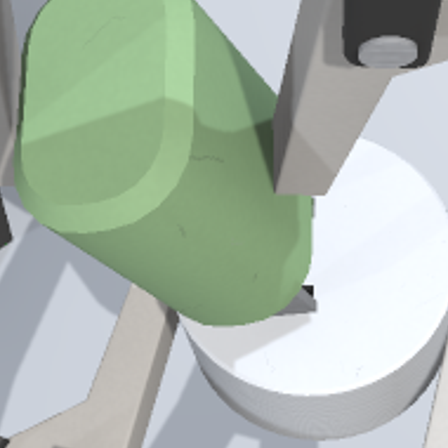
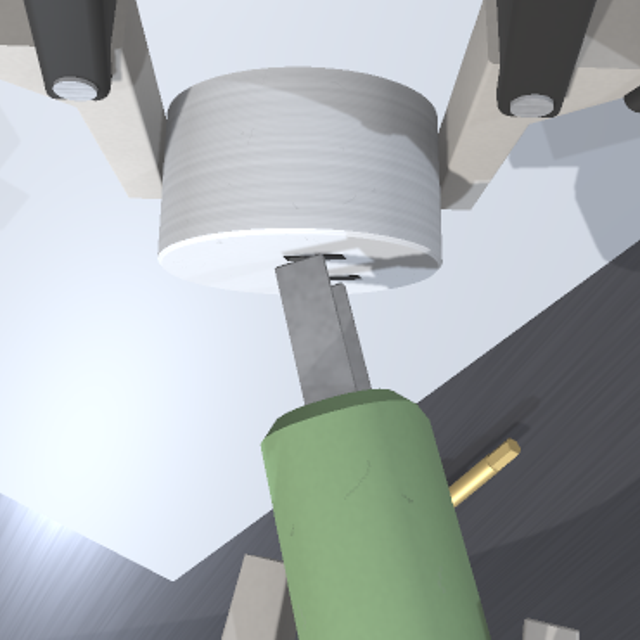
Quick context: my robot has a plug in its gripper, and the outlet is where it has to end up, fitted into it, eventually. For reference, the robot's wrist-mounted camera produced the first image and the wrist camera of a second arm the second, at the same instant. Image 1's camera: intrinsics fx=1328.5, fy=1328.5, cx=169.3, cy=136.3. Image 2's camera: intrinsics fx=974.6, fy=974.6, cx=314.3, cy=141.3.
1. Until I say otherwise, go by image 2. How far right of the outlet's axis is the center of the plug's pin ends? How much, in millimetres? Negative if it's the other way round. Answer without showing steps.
-2

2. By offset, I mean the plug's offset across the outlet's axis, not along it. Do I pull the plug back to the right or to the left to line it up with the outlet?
right
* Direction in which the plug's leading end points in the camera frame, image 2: [-0.22, -0.86, 0.47]
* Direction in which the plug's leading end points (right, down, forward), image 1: [0.41, 0.37, 0.84]
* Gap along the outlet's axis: 1 mm
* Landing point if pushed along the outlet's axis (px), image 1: x=294, y=266
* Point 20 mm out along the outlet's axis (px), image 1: x=272, y=184
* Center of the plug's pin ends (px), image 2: x=311, y=275

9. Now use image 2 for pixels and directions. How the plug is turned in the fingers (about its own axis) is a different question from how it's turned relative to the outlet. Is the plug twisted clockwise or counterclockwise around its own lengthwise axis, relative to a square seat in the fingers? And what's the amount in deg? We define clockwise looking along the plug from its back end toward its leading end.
0°

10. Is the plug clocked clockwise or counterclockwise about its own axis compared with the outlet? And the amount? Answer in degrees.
Counterclockwise, 1°

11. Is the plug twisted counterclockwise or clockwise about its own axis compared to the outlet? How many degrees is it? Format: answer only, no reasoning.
Counterclockwise, 1°
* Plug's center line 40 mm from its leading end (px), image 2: x=389, y=601
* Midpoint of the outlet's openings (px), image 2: x=324, y=268
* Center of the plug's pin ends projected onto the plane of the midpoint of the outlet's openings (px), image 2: x=311, y=265
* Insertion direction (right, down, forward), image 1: [0.15, 0.47, 0.87]
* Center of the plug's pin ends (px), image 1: x=293, y=262
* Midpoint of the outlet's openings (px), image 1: x=284, y=250
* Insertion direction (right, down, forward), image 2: [0.01, -0.94, 0.34]

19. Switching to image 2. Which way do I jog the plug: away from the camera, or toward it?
away

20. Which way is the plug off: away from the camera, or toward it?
toward

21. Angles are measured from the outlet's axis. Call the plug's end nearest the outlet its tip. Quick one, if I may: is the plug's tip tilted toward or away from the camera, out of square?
Away

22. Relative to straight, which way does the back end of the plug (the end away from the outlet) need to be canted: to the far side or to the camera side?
Far side

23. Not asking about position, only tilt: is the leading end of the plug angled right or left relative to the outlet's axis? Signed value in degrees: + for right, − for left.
-14

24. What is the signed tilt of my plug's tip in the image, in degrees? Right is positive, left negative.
-14°
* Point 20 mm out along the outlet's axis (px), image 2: x=323, y=422
